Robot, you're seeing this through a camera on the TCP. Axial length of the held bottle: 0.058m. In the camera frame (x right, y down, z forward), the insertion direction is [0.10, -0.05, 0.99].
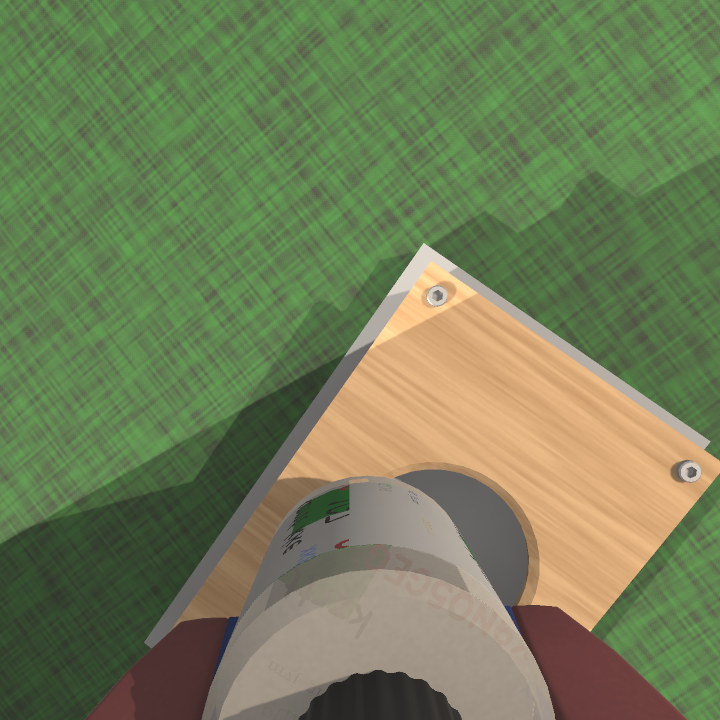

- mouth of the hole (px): (435, 562)
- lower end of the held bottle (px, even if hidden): (366, 573)
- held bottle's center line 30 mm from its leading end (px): (373, 668)
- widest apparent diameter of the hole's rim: 188 px
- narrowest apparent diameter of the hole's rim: 178 px
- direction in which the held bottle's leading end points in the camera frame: [-0.02, -0.01, 1.00]
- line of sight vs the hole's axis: 25°
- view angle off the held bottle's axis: 24°
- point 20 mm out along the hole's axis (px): (440, 612)
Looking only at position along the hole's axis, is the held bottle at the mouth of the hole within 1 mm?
no
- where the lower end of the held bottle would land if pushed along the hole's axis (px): (371, 545)
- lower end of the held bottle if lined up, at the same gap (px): (438, 593)
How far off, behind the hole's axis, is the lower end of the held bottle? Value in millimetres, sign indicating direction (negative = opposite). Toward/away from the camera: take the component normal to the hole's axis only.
-2.9
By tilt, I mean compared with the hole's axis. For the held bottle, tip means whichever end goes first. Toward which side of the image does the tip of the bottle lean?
Left
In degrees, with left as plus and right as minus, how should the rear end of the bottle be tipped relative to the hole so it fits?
+7°
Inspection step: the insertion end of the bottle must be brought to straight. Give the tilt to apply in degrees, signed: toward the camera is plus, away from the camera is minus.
3°
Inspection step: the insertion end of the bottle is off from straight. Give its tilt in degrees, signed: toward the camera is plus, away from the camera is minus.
-3°
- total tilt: 7°
